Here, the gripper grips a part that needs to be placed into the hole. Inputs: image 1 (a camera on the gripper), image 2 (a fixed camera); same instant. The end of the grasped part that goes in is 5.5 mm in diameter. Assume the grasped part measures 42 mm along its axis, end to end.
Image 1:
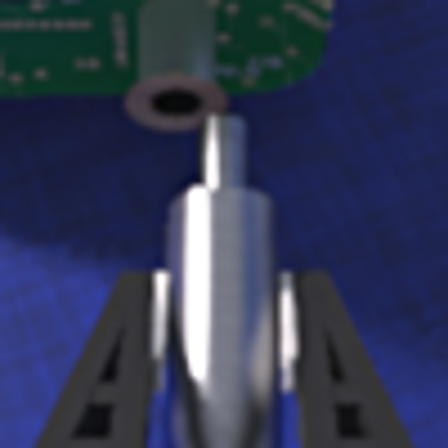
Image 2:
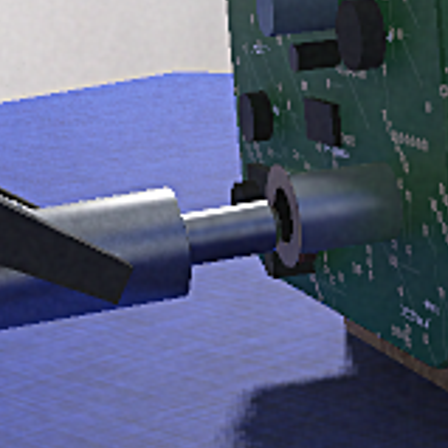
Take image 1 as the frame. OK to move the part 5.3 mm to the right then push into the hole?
No. That move goes the wrong way. Move the part 5.3 mm to the left. Then slide it straight in.
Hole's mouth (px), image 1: (176, 102)
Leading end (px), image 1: (223, 122)
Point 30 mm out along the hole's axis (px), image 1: (173, 361)
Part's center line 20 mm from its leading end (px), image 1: (223, 293)
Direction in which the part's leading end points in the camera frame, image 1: [0.00, -0.79, 0.62]
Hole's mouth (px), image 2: (283, 215)
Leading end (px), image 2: (275, 224)
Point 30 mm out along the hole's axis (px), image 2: (12, 254)
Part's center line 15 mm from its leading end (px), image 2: (138, 248)
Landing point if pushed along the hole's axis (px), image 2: (299, 221)
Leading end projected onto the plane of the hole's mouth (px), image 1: (223, 101)
